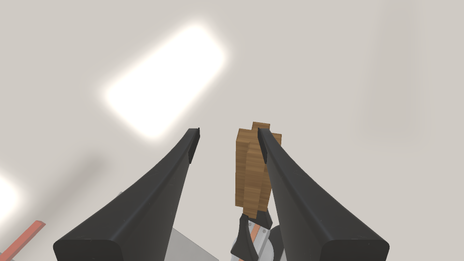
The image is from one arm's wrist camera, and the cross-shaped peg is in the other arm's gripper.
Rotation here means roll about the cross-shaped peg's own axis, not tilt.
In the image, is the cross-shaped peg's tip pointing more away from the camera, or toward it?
toward
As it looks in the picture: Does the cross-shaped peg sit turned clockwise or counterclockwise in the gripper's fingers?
counterclockwise
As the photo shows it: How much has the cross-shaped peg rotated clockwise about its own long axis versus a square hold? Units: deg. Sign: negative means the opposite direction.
-16
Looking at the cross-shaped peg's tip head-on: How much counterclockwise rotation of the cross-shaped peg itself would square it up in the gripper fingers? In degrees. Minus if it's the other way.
-16
